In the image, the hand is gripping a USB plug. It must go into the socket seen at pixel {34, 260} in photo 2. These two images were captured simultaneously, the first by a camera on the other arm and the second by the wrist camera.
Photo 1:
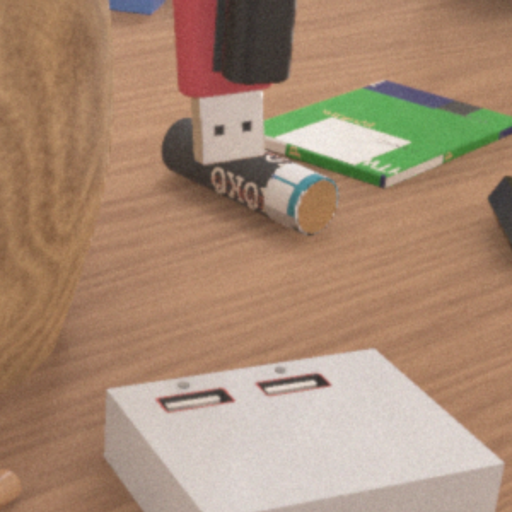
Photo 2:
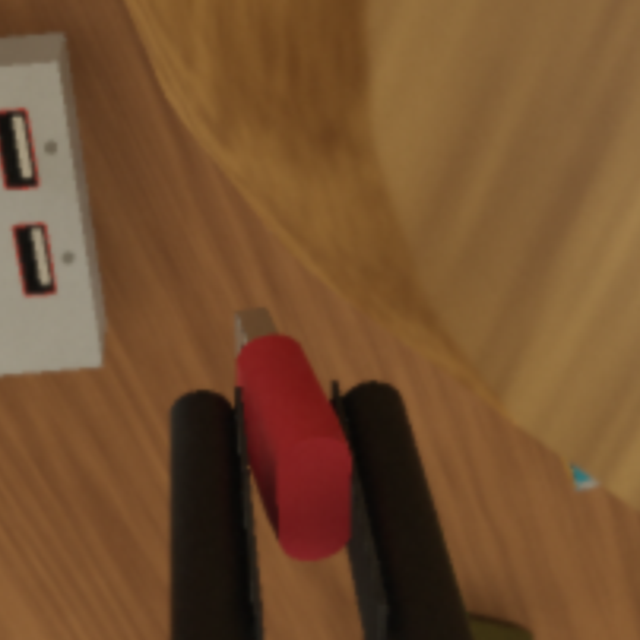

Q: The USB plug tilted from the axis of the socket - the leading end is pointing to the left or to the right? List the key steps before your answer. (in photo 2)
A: Leading end at (252, 348)
30 mm back along its center line: (304, 474)
If it were straight, that would be at (268, 494)
The difference has a component of 33.2 px to the right
At about 8.91 px/mm, that's 33.2 / 8.91 = 3.7 mm
Its rear end leans asin(3.7 / 30) = 7° that way, so its leading end points to the left
=> left
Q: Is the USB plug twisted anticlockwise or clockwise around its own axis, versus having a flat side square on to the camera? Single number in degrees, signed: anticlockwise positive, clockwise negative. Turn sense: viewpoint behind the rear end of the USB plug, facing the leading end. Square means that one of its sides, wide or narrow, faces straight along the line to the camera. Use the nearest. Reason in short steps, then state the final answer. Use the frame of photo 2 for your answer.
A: Across its leading end, its midline runs from (235, 350) to (268, 346)
Square to the camera, that would run from (236, 354) to (267, 341)
So it's rolled about 18° clockwise
=> -18
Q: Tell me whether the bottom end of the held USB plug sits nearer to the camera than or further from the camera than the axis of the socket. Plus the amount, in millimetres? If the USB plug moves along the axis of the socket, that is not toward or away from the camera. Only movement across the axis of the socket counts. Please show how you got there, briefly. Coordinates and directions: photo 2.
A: Photo 2: leading end at (252, 348), socket at (34, 260)
Photo 1: leading end at (229, 157), socket at (293, 384)
Let g be the gap along the axis, d the offset away from photo 2's camera, and s the offset to the right in photo 2
s ≈ 31.7 mm
In photo 2 it looks 5.9 mm out along the axis: 0.49 g + 0.86 d - 0.15 s = 5.9
In photo 1 it looks 39.0 mm out along the axis: 0.88 g + 0.17 d + 0.43 s = 39.0
Solving: g = 29.7 mm, d = -4.5 mm
=> nearer, 4.5 mm
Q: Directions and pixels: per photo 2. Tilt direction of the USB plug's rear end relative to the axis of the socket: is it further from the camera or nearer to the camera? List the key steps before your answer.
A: Leading end at (252, 348)
30 mm back along its center line: (304, 474)
If it were straight, that would be at (268, 494)
The difference has a component of 19.1 px nearer to the camera
At about 7.09 px/mm, that's 19.1 / 7.09 = 2.7 mm
Its rear end leans asin(2.7 / 30) = 5° that way, so its leading end points further from the camera
=> nearer
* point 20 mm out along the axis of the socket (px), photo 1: (305, 278)
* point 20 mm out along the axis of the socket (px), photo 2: (21, 328)
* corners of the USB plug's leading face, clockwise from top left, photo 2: (233, 310), (267, 306), (269, 384), (237, 388)
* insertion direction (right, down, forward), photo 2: [-0.04, -0.49, 0.87]
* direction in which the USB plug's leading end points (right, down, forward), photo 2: [-0.17, -0.41, 0.90]
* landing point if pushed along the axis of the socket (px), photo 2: (240, 244)
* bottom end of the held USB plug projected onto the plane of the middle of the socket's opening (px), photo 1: (218, 307)
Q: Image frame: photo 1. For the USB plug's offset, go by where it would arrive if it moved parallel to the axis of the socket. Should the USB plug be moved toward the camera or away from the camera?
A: toward the camera
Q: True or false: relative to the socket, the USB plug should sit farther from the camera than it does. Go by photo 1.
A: False
